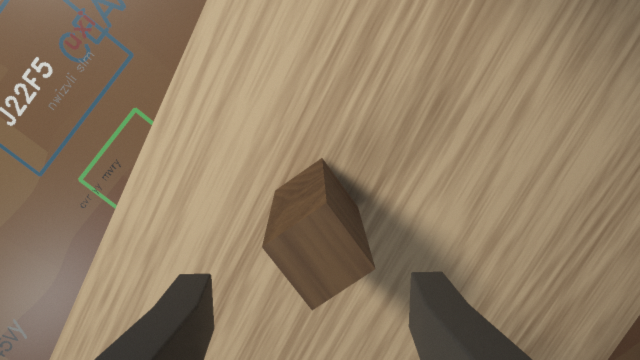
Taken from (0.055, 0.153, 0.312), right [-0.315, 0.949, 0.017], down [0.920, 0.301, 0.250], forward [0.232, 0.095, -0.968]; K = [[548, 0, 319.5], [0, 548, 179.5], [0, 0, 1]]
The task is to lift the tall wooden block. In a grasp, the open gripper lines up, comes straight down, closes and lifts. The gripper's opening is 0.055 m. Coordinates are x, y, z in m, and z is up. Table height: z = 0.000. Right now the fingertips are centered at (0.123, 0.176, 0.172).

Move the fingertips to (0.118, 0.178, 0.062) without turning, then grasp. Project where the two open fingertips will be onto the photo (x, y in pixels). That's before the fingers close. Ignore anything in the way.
(261, 186) and (377, 185)

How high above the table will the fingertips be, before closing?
0.062 m

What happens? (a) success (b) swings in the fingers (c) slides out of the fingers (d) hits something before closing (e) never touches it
c

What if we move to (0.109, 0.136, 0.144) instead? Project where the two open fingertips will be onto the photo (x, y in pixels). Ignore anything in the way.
(118, 188) and (292, 187)

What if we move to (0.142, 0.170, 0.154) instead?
(190, 324) and (363, 322)

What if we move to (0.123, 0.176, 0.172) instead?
(212, 304) and (408, 302)
